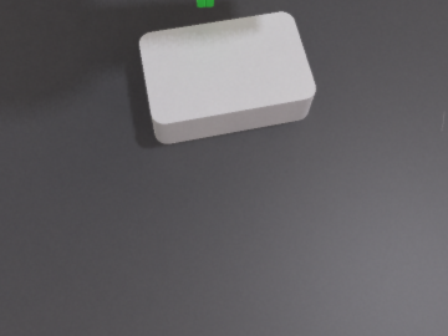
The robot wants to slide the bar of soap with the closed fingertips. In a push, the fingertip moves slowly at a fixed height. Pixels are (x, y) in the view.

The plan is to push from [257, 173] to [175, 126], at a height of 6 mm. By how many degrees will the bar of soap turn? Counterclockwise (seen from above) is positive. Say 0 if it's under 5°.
-11
